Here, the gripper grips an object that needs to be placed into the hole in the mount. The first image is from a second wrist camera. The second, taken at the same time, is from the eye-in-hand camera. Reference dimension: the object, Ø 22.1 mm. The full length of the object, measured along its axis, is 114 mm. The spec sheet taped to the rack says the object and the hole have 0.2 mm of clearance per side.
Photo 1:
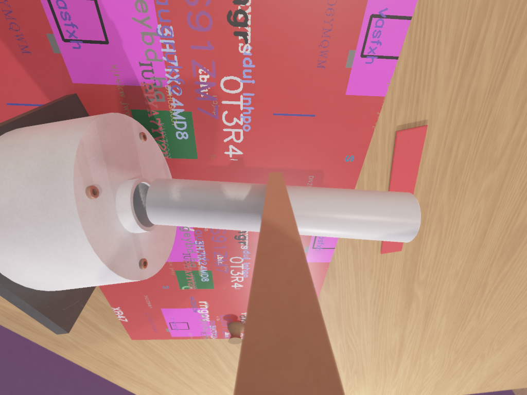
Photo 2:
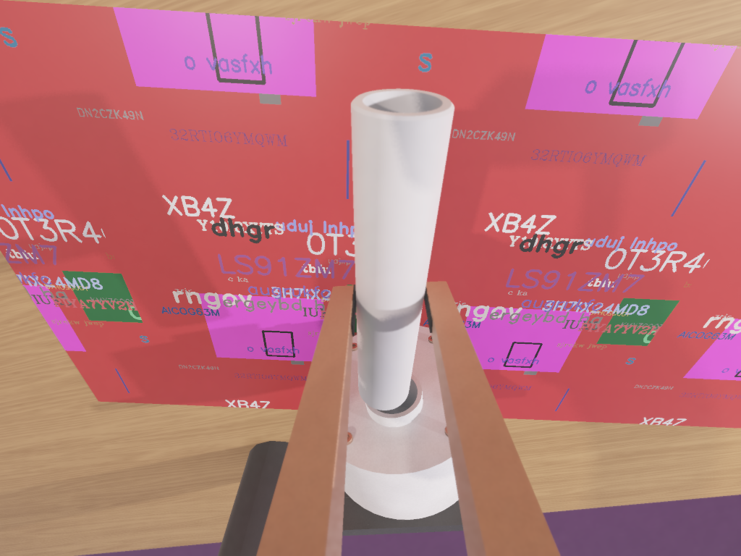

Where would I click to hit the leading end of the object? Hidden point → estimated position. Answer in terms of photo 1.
(158, 201)
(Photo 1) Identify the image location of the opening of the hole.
(147, 204)
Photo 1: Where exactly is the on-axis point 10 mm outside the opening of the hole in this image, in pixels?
(166, 201)
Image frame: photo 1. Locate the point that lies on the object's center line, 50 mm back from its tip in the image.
(263, 207)
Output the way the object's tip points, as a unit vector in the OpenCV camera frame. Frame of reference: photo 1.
[-1.00, -0.06, 0.07]
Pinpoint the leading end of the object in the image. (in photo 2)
(383, 386)
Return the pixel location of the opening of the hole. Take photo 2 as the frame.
(392, 391)
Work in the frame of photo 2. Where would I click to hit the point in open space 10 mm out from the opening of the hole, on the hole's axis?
(390, 377)
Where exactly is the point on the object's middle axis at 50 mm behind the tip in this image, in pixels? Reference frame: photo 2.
(388, 307)
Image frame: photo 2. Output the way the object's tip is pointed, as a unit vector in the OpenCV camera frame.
[-0.01, 0.75, 0.67]
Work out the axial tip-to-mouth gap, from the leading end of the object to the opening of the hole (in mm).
8.3 mm
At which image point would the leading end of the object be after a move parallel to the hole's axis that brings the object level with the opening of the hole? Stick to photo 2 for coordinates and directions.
(385, 398)
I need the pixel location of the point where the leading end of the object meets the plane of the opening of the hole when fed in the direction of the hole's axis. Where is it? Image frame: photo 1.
(141, 203)
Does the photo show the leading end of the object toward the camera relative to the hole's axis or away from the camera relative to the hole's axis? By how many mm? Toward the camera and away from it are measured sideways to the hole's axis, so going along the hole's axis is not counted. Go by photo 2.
Toward, 2.6 mm
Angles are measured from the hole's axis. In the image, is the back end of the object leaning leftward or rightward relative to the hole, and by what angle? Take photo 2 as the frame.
Rightward, 8°
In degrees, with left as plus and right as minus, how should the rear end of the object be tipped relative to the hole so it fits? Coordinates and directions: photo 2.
+8°
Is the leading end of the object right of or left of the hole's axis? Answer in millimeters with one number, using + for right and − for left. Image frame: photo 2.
-3.5
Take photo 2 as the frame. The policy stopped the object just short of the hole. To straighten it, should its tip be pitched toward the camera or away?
Its tip should be pitched toward the camera.
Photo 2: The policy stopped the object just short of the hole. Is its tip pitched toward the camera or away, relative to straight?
Its tip is pitched away from the camera.
